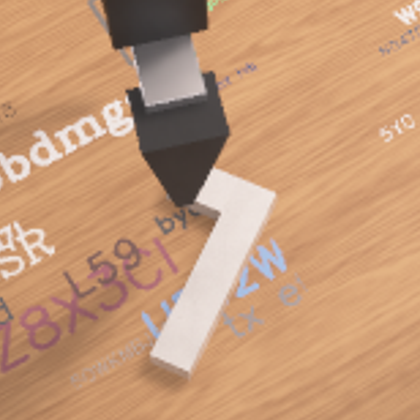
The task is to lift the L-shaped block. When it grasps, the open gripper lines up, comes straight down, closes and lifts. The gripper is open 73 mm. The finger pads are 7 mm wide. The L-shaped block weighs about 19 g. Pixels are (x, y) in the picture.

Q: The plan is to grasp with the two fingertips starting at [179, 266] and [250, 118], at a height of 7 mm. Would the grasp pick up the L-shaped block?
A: Yes
